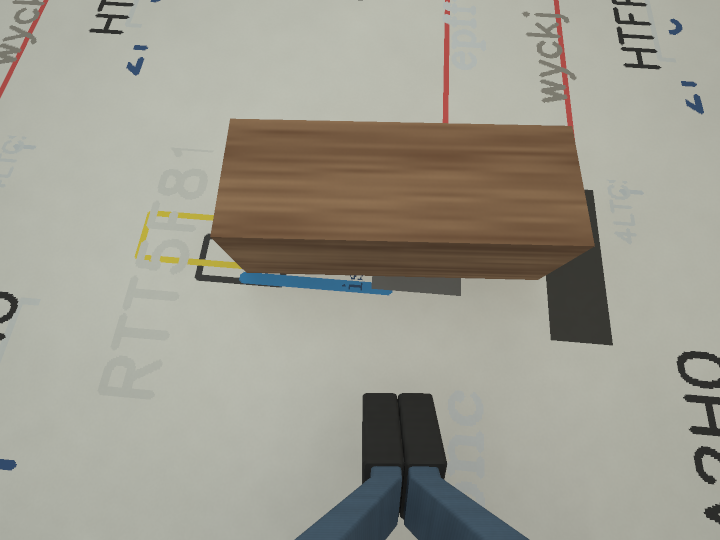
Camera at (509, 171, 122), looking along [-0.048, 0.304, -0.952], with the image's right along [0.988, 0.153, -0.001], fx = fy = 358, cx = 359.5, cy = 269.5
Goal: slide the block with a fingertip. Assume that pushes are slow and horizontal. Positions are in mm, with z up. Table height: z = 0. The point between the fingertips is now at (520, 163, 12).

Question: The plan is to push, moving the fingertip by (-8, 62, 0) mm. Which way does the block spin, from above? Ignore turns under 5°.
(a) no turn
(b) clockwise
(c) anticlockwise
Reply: a

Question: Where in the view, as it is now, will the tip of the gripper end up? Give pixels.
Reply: (394, 220)

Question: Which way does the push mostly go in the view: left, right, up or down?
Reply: up

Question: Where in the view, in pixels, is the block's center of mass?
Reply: (395, 205)
